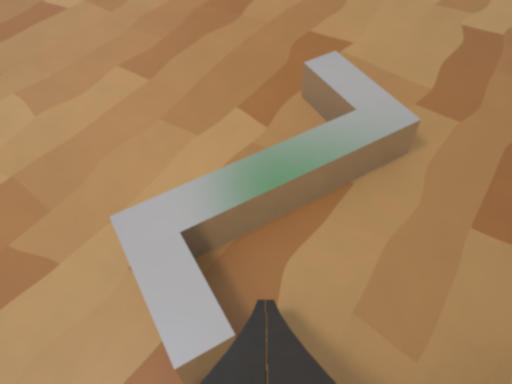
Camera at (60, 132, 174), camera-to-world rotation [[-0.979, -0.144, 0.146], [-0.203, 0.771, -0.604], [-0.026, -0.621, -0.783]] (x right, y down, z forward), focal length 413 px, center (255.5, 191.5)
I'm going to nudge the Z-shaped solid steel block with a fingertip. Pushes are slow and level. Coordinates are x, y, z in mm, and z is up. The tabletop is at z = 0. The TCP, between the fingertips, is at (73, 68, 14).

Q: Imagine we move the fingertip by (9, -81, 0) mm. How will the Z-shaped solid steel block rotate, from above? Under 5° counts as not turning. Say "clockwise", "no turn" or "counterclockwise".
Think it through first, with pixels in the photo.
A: The push goes from (266, 312) to (277, 162).
In the photo, it goes mostly up.
The center of mass is at (277, 180).
The push's line passes through the center of mass.
Pushing up, through the center of mass, slides it with almost no turn.
Answer: no turn

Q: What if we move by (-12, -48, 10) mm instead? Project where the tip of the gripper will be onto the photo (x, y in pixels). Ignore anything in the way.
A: (311, 208)

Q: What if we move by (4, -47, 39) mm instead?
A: (277, 160)

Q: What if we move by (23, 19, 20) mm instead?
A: (189, 330)
